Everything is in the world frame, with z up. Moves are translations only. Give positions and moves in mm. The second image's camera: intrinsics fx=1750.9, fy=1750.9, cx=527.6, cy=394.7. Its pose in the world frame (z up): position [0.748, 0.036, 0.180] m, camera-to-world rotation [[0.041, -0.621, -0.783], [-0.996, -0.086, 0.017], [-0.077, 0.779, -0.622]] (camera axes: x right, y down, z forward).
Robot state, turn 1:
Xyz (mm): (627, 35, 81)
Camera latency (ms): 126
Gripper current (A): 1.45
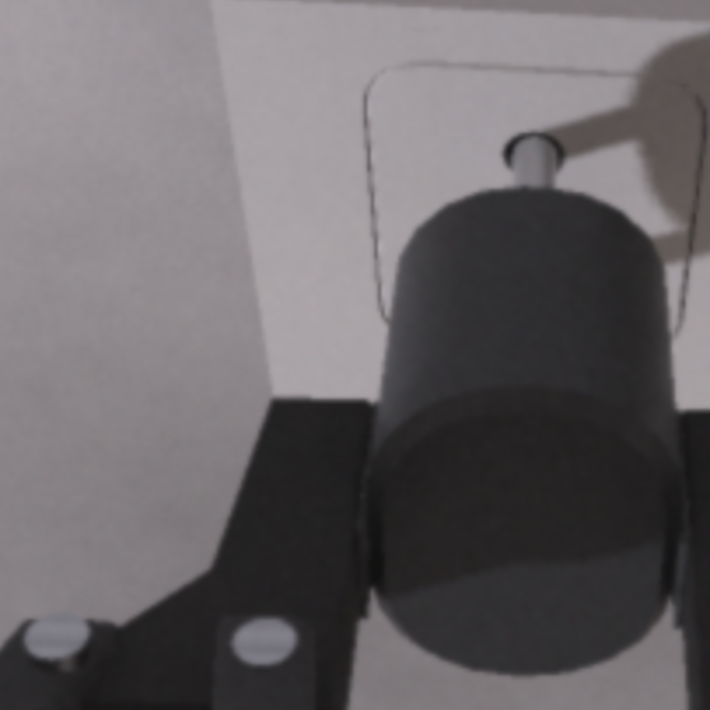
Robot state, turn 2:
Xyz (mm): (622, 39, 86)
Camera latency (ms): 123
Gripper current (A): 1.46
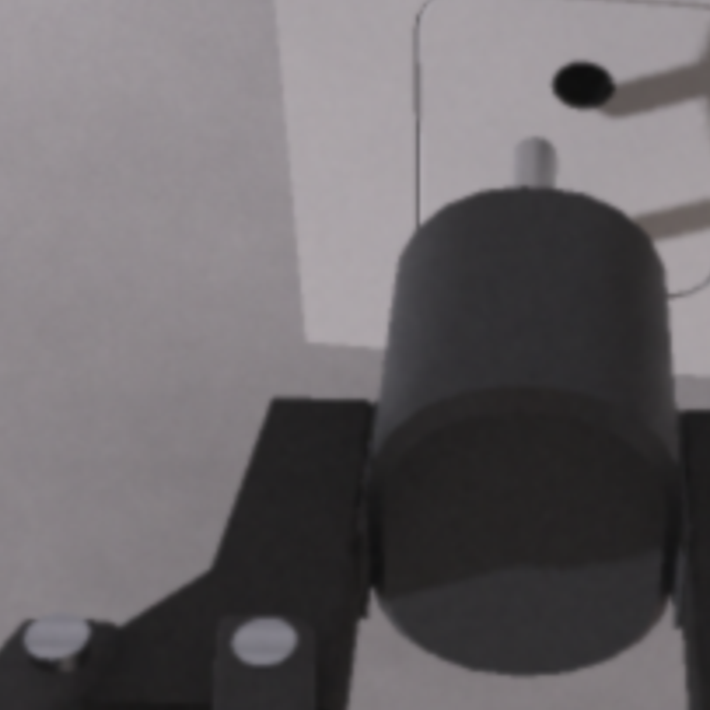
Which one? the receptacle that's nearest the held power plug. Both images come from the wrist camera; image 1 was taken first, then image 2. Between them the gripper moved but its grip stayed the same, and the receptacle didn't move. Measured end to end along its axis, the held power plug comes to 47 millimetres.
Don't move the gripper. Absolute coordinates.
(622, 39, 86)
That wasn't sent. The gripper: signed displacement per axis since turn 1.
(-5, 4, 5)
